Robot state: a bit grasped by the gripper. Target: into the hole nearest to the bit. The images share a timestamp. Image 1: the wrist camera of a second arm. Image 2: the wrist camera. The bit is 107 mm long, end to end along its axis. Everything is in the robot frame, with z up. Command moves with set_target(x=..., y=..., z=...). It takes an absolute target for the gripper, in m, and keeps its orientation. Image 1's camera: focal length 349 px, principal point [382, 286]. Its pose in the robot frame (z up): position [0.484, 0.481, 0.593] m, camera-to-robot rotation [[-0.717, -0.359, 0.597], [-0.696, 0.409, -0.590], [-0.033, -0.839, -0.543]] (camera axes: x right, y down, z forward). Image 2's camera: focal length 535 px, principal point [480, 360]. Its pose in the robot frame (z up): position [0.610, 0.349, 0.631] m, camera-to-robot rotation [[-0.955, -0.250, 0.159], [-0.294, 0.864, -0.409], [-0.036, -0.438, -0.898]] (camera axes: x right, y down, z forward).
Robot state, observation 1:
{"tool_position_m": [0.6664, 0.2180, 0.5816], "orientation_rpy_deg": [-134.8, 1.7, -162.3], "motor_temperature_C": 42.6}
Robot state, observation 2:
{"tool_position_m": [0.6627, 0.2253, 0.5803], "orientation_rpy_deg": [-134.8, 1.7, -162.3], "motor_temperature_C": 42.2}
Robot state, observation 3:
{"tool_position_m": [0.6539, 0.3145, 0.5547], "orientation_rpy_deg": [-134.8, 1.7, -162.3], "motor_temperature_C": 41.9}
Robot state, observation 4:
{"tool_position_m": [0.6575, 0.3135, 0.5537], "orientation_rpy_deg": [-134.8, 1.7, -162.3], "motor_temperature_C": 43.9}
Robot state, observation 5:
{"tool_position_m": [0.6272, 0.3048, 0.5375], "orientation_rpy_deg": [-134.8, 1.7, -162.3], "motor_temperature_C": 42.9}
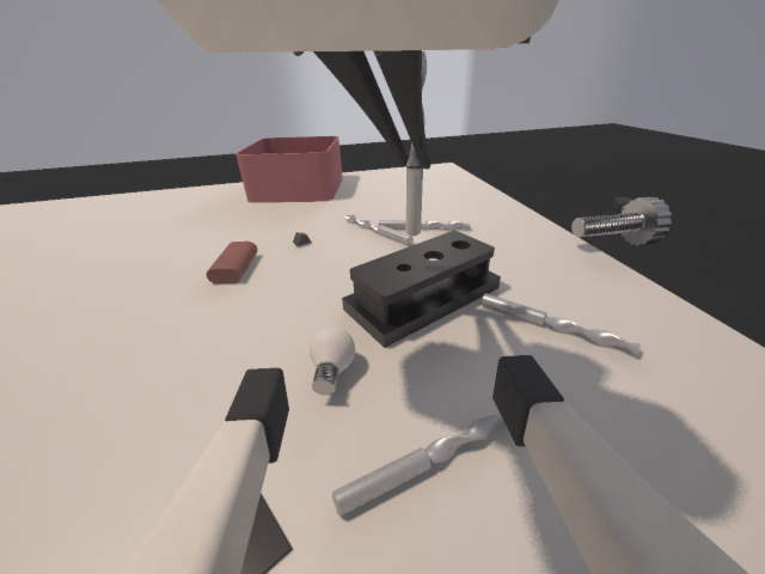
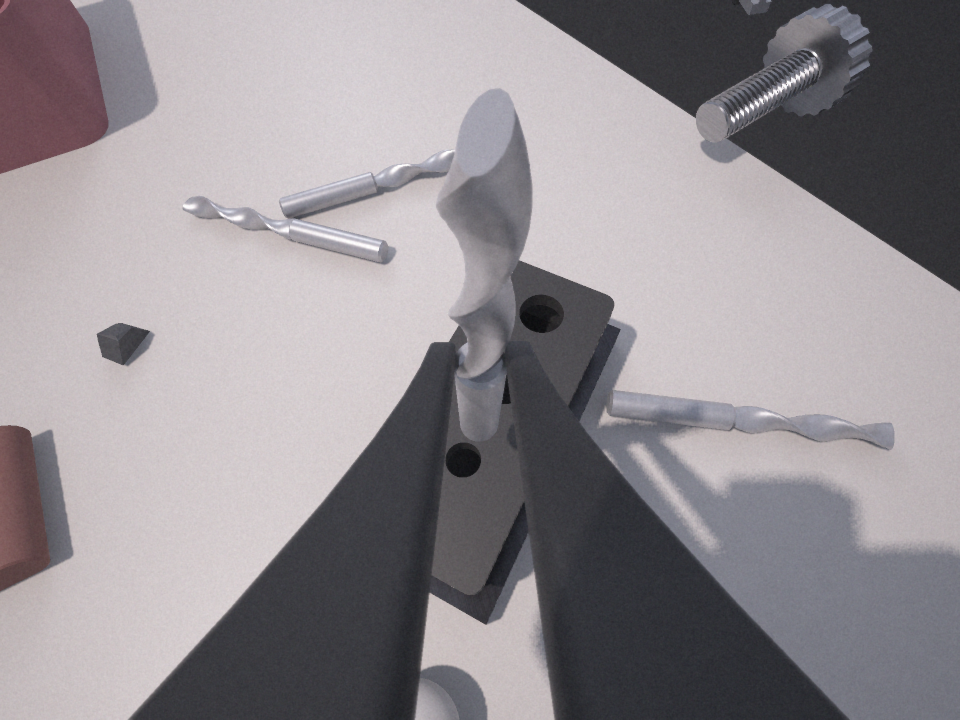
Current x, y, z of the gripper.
[0.6272, 0.3048, 0.5375]

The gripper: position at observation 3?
[0.6539, 0.3145, 0.5547]

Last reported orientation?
[-134.8, 1.7, -162.3]

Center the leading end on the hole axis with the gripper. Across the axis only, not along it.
set_target(x=0.6325, y=0.3087, z=0.5375)

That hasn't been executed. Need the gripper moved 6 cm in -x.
set_target(x=0.5672, y=0.3048, z=0.5375)
